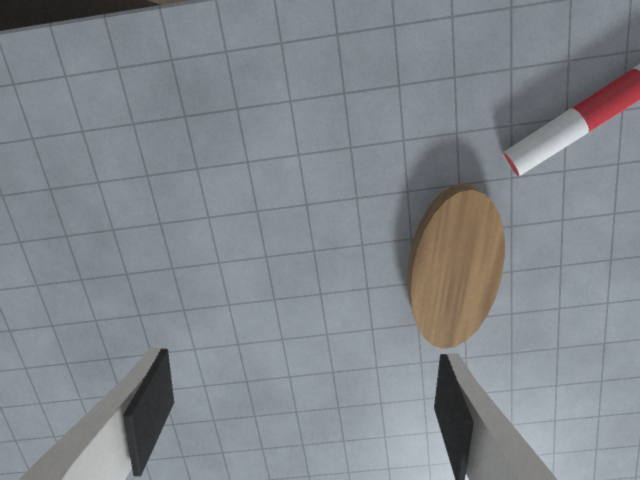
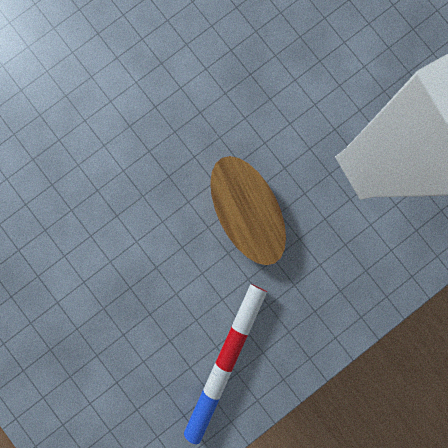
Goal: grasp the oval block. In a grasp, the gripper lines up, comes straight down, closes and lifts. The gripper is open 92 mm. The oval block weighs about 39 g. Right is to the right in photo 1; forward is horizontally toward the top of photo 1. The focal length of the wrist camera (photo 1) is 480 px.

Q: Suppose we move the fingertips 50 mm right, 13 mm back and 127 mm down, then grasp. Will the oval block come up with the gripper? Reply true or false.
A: false

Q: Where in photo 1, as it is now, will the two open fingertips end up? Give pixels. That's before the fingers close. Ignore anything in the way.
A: (321, 265) and (473, 267)

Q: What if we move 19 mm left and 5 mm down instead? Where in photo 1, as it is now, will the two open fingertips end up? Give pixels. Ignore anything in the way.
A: (122, 366) and (379, 372)

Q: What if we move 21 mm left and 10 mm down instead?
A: (124, 358) and (374, 363)

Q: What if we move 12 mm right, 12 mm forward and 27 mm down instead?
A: (219, 307) and (454, 312)

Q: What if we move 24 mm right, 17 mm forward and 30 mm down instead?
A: (252, 292) and (487, 297)

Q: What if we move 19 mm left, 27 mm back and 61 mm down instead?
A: (178, 344) and (366, 348)

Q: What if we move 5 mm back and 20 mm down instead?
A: (188, 355) and (424, 360)

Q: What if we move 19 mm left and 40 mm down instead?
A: (156, 317) and (371, 321)
